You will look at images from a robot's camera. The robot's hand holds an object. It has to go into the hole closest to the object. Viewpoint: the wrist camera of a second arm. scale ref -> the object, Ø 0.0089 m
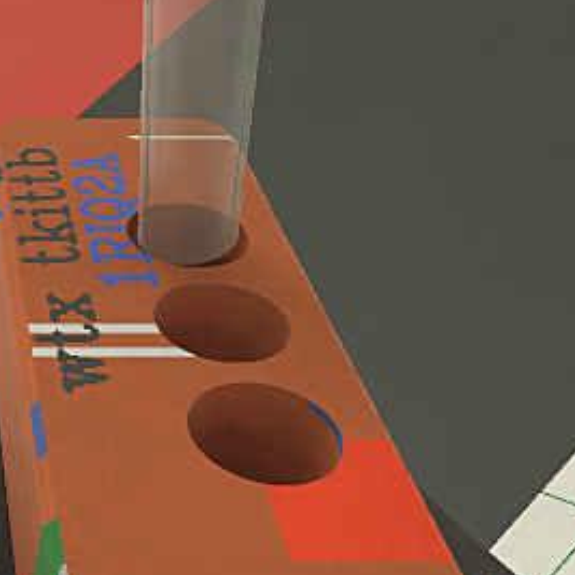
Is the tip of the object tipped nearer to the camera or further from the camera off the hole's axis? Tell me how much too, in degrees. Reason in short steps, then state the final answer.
Tip at [187, 236]
10 mm back along its center line: [194, 135]
If it were straight, that would be at [213, 132]
The difference has a component of 3.9 px nearer to the camera
At about 5.33 px/mm, that's 3.9 / 5.33 = 0.7 mm
Its back end leans asin(0.7 / 10) = 4° that way, so its tip points further from the camera
=> 4° further
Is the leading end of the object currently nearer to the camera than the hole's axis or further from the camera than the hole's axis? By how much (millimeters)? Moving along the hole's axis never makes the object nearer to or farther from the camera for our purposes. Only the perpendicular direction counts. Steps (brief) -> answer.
Tip at [187, 236], hole at [187, 233]
Gap along the axis ≈ 0.9 mm
Pushed straight in, it lands at [185, 244]
Its miss has a component of 11.1 px nearer to the camera
Scale that way ≈ 5.57 px/mm
Offset = 11.1 / 5.57 = 2.0 mm
=> 2.0 mm nearer
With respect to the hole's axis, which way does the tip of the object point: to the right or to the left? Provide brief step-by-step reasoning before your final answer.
Tip at [187, 236]
10 mm back along its center line: [194, 135]
If it were straight, that would be at [213, 132]
The difference has a component of 18.5 px to the left
At about 11.98 px/mm, that's 18.5 / 11.98 = 1.5 mm
Its back end leans asin(1.5 / 10) = 9° that way, so its tip points to the right
=> right
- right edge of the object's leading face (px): [237, 238]
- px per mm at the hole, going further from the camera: 5.5
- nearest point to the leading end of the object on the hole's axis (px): [189, 225]
